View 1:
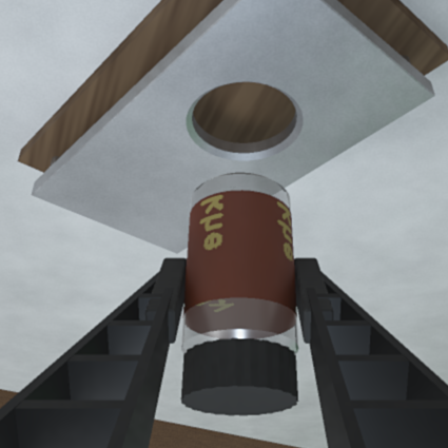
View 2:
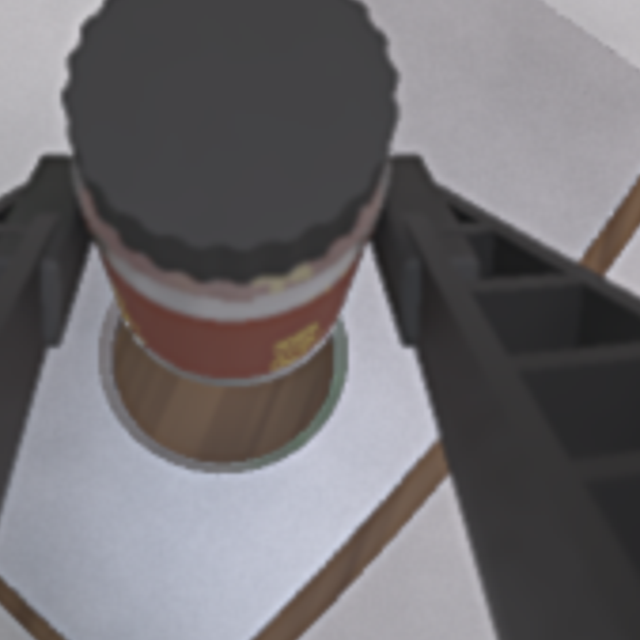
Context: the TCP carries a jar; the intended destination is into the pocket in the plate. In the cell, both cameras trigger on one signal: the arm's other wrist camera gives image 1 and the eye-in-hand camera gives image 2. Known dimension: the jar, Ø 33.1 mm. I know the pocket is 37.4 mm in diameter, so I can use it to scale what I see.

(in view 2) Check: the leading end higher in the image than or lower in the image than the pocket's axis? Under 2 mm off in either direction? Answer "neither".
higher
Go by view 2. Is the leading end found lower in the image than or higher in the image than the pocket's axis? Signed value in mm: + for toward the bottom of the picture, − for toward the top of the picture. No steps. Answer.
-6.3
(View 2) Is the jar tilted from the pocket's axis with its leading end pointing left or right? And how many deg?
left, 1.0 degrees
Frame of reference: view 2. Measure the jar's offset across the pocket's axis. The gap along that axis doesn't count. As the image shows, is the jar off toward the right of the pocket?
Yes
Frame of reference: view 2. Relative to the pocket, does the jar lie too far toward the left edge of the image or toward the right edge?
It lies too far toward the right edge.
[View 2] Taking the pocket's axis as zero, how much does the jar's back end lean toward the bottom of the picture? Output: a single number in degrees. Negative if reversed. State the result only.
-1.8
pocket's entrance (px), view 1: x=244, y=124
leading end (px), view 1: x=240, y=197
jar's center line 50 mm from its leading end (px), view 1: x=239, y=346
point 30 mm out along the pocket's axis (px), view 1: x=246, y=193
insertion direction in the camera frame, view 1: [-0.02, -0.80, 0.60]
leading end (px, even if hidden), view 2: x=230, y=279
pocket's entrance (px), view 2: x=222, y=353
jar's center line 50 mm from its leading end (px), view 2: x=230, y=150
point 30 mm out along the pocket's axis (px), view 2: x=217, y=316
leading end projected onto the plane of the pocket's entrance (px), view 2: x=233, y=317
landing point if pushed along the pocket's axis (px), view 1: x=239, y=136
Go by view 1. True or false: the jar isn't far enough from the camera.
False
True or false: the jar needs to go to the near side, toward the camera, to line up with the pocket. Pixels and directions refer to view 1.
True
